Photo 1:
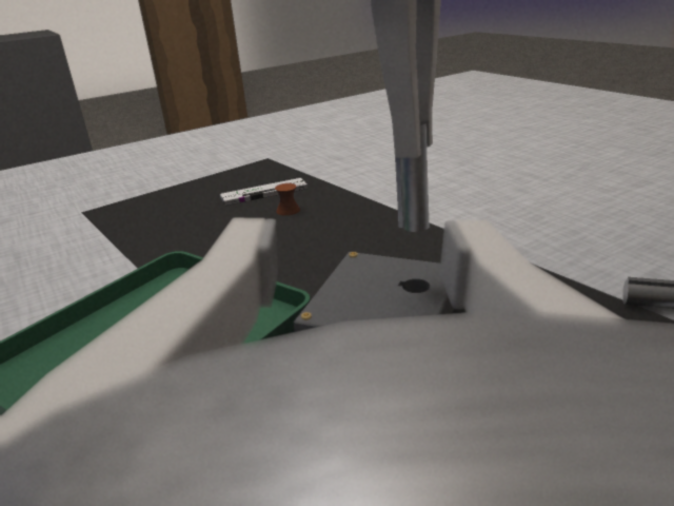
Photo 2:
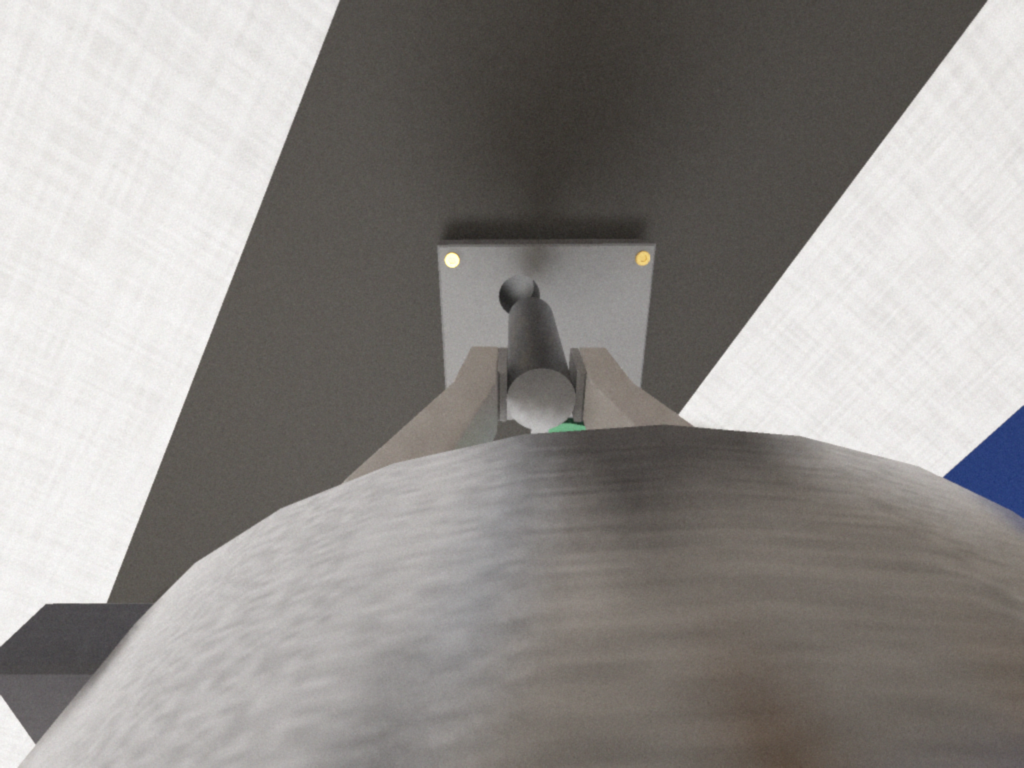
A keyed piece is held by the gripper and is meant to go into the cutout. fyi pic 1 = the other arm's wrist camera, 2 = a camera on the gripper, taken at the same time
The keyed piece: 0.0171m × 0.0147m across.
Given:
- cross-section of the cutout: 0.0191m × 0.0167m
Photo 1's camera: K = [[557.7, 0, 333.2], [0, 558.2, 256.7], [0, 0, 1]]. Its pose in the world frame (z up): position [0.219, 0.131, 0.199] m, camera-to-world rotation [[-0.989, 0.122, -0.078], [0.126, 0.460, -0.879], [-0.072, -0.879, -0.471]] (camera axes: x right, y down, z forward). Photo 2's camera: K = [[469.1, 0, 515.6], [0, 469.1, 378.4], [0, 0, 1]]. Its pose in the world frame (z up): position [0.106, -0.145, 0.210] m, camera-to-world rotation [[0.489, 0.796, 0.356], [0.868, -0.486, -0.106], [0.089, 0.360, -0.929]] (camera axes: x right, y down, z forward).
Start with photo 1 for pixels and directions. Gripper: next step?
Tilt the keyed piece's back end 2° right and 5° closer to the camera, pivoting on its tip. Then guide it straight in.
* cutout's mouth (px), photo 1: [416, 285]
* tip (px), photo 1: [416, 227]
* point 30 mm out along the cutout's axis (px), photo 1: [415, 241]
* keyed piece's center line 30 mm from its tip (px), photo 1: [414, 175]
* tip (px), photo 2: [530, 319]
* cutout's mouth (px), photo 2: [519, 296]
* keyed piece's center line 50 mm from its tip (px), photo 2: [539, 385]
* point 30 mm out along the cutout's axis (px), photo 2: [527, 313]
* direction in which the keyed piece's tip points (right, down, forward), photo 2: [-0.01, -0.42, 0.91]
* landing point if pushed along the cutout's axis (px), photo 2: [519, 295]
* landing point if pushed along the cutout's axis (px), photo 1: [416, 285]
